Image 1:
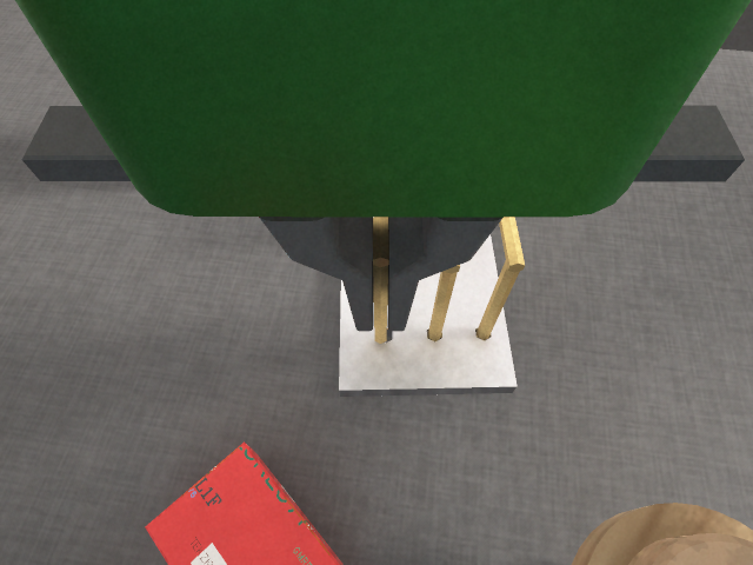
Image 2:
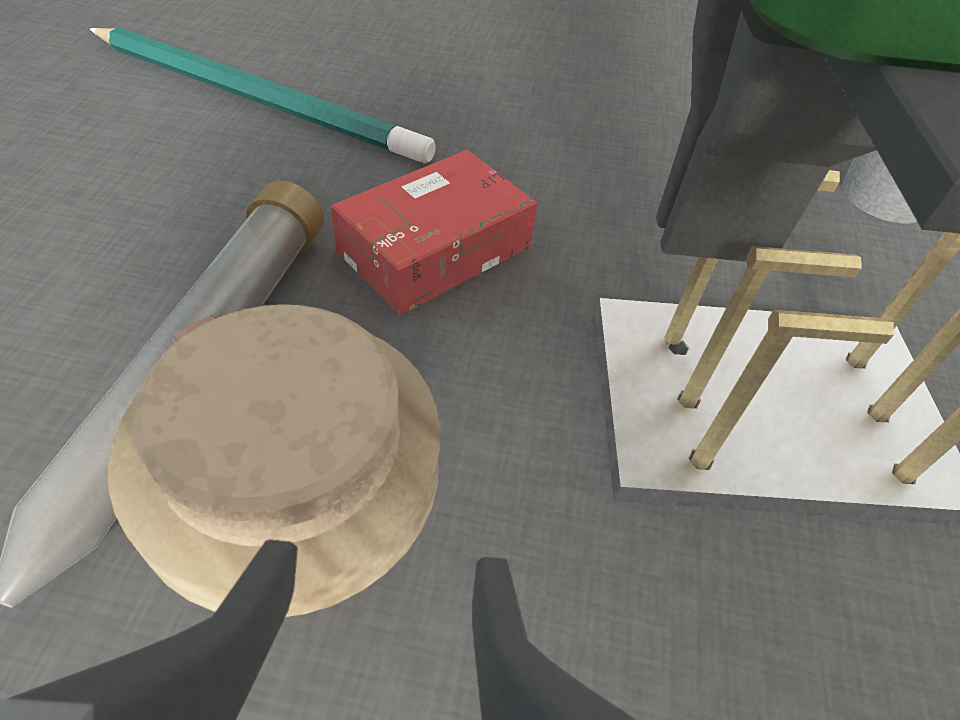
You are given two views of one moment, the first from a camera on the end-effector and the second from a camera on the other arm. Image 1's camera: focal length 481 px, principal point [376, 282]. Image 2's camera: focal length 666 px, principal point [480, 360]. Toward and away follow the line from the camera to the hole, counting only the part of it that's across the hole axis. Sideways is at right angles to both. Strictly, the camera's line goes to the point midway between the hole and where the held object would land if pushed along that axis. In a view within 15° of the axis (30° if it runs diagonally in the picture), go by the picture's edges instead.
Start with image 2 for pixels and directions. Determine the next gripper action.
Move the held object 2.0 mm to the right and 0.9 mm nearer to the camera. Then slide it straight in.
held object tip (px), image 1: [380, 338]
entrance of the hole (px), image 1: [385, 335]
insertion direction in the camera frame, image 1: [0.01, 0.51, 0.86]
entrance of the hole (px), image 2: [678, 347]
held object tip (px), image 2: [672, 339]
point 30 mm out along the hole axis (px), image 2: [722, 251]
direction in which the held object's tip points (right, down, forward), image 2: [-0.07, 0.64, 0.77]
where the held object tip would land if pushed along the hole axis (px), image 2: [671, 341]
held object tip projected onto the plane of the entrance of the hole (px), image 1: [380, 339]
